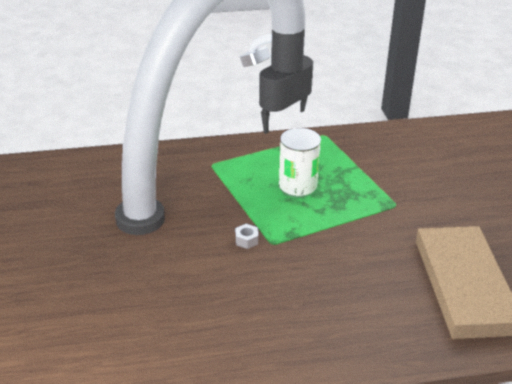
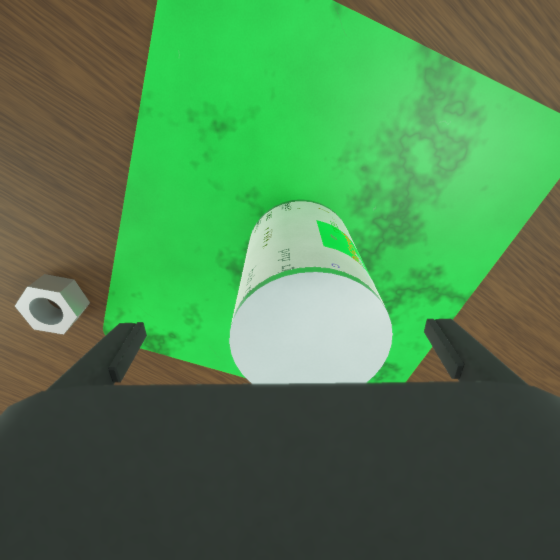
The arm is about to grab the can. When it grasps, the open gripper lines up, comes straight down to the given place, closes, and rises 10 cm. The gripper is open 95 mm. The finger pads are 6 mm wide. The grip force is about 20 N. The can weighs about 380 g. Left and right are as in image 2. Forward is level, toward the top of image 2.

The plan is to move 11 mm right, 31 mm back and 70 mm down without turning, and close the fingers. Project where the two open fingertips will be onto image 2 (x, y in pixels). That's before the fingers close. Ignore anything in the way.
(218, 299) and (386, 296)

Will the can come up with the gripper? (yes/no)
yes

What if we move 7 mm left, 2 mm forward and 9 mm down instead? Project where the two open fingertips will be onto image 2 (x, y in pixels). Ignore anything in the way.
(133, 307) and (395, 303)

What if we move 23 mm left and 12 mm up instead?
(59, 350) and (363, 347)

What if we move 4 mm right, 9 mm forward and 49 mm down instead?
(187, 248) and (396, 244)

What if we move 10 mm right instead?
(174, 328) and (453, 324)

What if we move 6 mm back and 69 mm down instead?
(193, 259) and (373, 256)

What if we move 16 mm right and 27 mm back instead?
(200, 385) and (452, 382)

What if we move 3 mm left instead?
(137, 328) and (416, 324)
